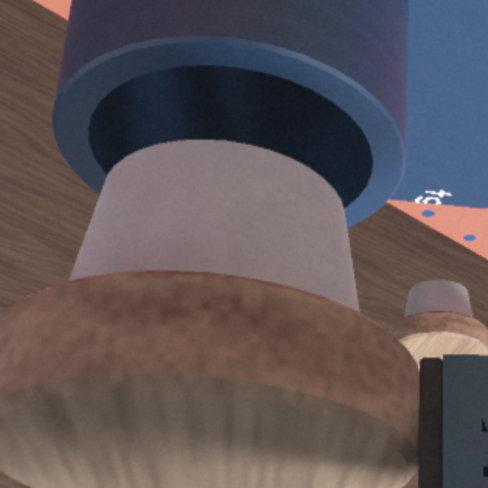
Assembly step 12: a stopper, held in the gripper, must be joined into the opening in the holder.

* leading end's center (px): x=226, y=210
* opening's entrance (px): x=233, y=157
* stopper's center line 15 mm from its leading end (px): x=214, y=341
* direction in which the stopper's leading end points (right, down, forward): [0.00, -0.93, 0.37]
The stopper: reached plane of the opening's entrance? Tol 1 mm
no
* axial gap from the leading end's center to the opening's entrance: 7.5 mm
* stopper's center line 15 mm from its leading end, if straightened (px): x=214, y=341
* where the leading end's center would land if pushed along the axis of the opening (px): x=231, y=149
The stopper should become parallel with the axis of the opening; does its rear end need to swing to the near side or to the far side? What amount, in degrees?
0°
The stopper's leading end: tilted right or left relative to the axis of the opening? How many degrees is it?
0°
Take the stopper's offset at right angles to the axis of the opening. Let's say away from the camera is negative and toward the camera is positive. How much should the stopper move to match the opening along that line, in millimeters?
-1.5 mm
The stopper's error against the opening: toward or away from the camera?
Toward
